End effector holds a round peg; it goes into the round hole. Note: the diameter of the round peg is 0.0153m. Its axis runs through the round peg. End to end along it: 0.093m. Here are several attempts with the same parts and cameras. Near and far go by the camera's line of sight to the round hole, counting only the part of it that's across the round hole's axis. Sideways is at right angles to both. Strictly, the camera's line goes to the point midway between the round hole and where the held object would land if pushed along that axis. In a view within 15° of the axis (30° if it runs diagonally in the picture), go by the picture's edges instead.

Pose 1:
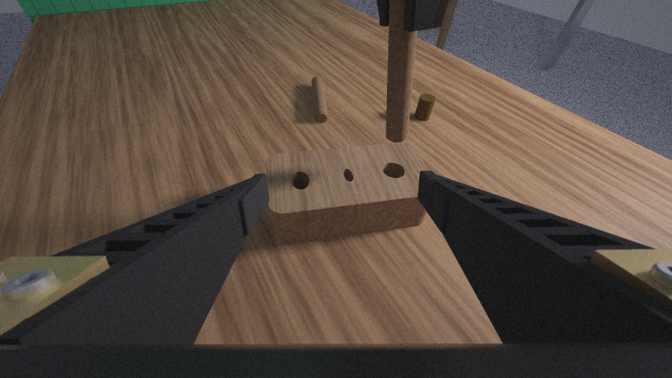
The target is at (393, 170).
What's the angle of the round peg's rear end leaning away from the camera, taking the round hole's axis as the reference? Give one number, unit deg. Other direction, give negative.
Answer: +5
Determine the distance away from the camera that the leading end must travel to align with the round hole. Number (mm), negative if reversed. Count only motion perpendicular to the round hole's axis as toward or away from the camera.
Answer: -0.5
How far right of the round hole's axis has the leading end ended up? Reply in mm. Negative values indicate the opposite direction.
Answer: -3.8
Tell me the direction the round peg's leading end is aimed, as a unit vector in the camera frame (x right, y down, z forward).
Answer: [0.09, 0.76, 0.64]

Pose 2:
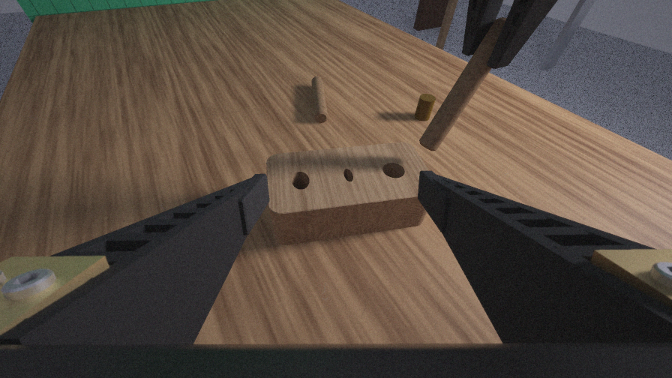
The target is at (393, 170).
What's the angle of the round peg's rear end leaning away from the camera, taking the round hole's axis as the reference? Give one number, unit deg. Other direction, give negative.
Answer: +26
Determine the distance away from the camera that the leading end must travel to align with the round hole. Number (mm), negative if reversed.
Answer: -21.0
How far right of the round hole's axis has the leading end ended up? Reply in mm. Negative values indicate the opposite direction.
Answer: +18.6
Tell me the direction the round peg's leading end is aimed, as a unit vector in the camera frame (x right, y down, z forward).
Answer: [-0.43, 0.80, 0.41]

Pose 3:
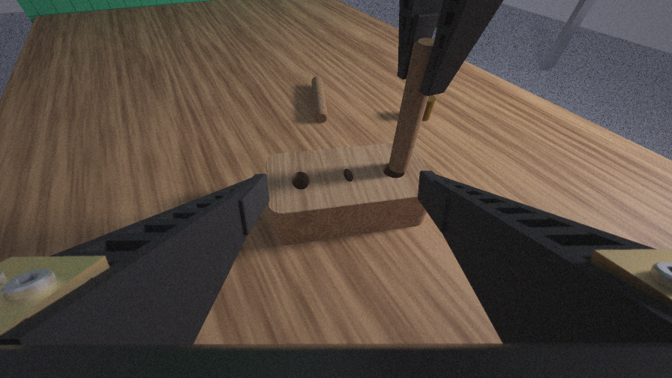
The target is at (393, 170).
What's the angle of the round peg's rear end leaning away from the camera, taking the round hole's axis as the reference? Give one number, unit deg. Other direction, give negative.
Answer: -2
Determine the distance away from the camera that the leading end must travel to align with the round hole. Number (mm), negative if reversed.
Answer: -2.7
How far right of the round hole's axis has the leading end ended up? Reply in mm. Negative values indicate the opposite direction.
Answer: +2.8
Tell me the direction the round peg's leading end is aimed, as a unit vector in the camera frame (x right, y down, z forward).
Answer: [-0.01, 0.67, 0.75]

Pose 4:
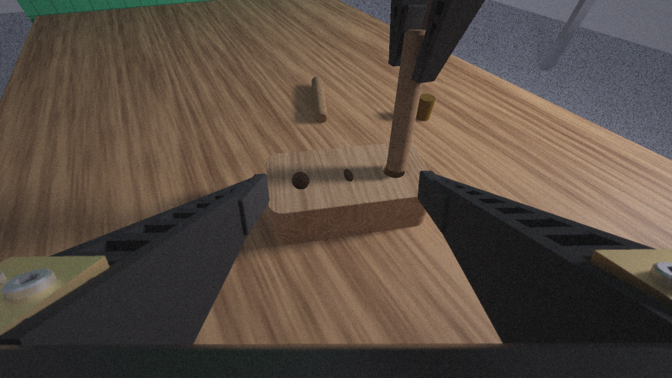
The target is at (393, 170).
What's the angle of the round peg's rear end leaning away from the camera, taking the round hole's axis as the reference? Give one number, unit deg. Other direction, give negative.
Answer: +12
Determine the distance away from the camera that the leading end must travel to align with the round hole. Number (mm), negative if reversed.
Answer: +1.7
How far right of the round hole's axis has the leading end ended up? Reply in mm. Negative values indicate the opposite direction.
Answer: +1.6
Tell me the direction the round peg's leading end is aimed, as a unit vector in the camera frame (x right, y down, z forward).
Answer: [-0.02, 0.83, 0.55]

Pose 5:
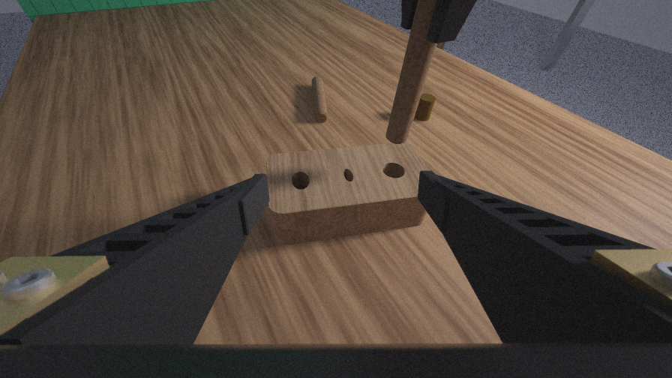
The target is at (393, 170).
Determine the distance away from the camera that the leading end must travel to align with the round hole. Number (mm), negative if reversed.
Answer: -1.5
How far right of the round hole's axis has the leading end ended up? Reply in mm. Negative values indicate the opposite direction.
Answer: -4.2
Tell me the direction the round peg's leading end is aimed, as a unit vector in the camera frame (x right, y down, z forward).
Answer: [-0.06, 0.68, 0.73]

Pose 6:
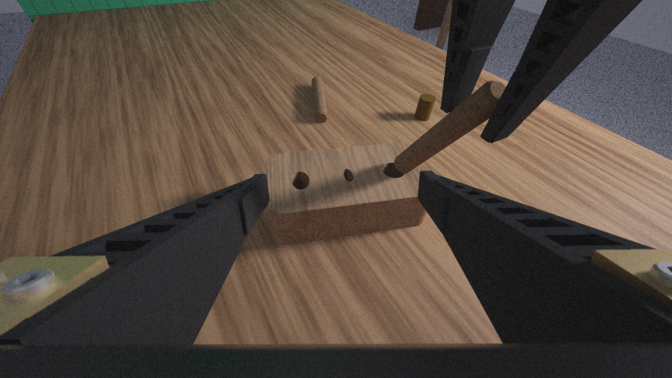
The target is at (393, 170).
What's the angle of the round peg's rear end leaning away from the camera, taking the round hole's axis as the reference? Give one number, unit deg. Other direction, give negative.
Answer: -19
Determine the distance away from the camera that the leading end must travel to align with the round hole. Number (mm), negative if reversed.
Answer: -5.0
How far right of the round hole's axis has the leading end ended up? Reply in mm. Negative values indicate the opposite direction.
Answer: +5.0
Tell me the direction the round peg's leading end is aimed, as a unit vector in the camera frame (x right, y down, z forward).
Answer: [-0.28, 0.29, 0.91]

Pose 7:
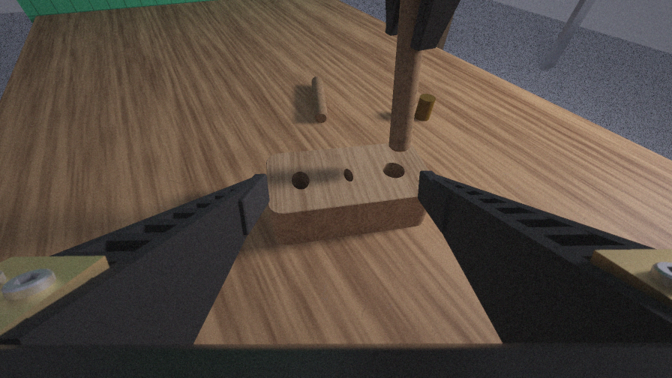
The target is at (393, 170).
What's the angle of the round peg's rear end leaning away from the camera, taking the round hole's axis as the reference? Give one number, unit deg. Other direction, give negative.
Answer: +9
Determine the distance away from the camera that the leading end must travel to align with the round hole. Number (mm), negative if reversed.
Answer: -1.0
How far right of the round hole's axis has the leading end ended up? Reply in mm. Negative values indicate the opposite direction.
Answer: -0.2
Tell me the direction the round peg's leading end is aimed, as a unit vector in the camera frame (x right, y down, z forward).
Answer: [0.04, 0.81, 0.59]

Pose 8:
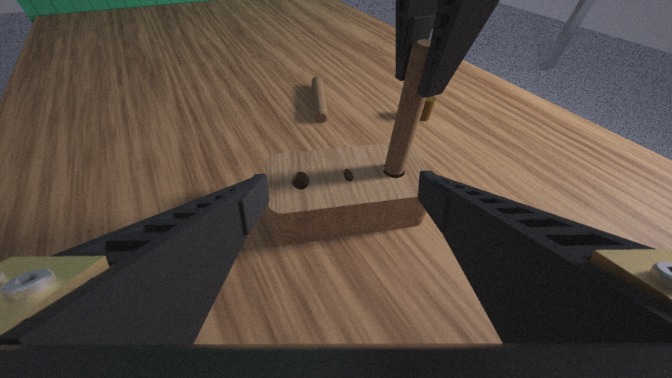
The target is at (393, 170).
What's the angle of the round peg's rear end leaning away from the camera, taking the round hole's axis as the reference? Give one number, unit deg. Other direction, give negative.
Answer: 0
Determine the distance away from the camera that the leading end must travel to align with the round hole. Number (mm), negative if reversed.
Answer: 0.0
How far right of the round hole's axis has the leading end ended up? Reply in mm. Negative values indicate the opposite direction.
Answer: 0.0
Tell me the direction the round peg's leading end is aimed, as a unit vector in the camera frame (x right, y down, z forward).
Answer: [-0.04, 0.68, 0.73]
